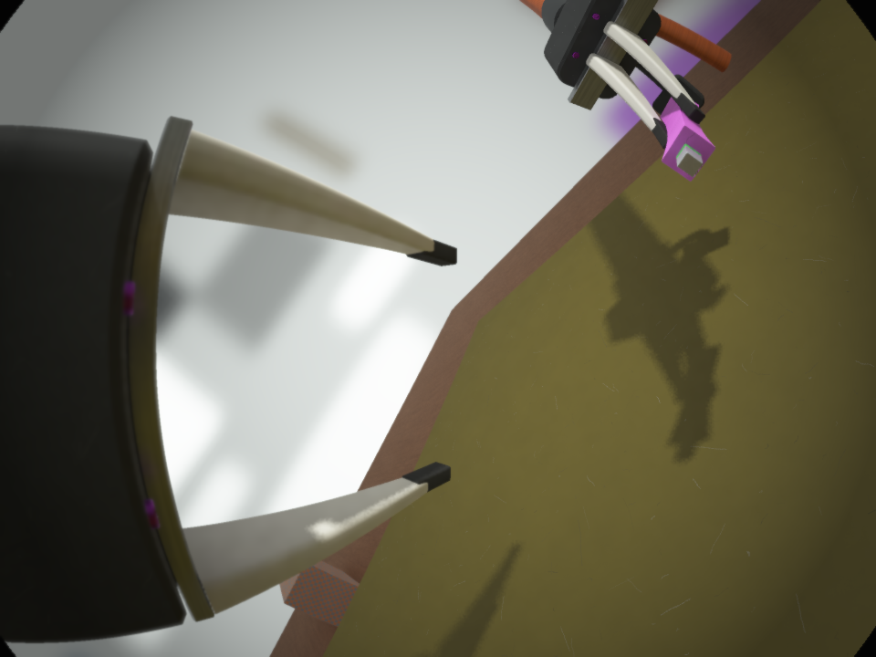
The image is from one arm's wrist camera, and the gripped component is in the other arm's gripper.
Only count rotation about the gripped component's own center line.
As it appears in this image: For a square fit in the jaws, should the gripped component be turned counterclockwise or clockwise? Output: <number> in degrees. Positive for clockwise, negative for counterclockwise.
7
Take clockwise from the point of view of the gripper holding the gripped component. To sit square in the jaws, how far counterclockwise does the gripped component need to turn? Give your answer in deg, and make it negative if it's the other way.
7
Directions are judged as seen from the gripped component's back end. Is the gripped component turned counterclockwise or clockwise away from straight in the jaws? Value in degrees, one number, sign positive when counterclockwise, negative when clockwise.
-7
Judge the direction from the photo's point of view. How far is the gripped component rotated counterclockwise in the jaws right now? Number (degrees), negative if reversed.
7
